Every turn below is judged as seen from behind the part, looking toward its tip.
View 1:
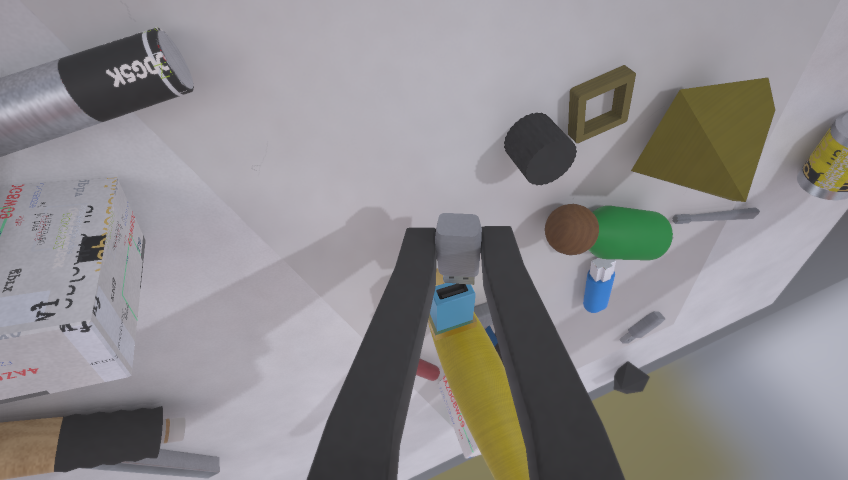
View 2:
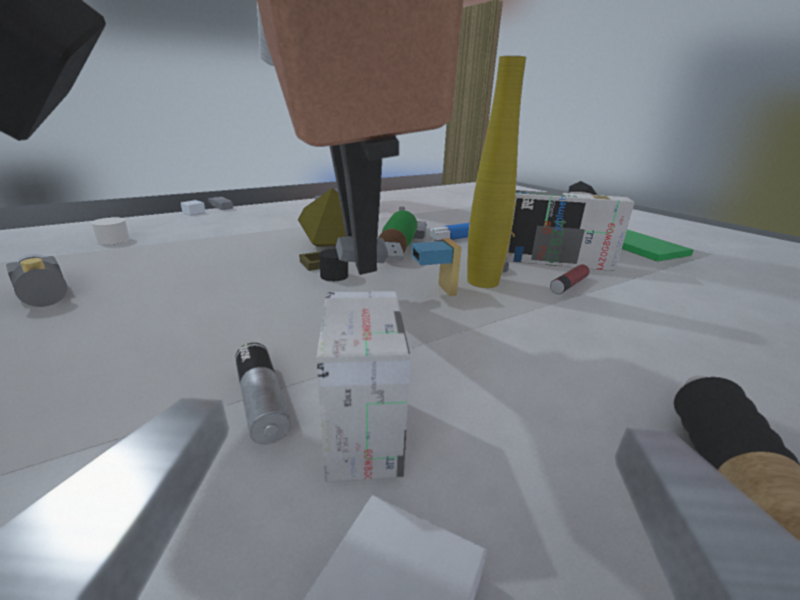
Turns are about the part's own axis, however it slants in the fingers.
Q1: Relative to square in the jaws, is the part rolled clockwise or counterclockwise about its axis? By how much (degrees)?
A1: Clockwise, 5°
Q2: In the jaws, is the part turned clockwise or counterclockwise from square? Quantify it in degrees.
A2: Clockwise, 5°
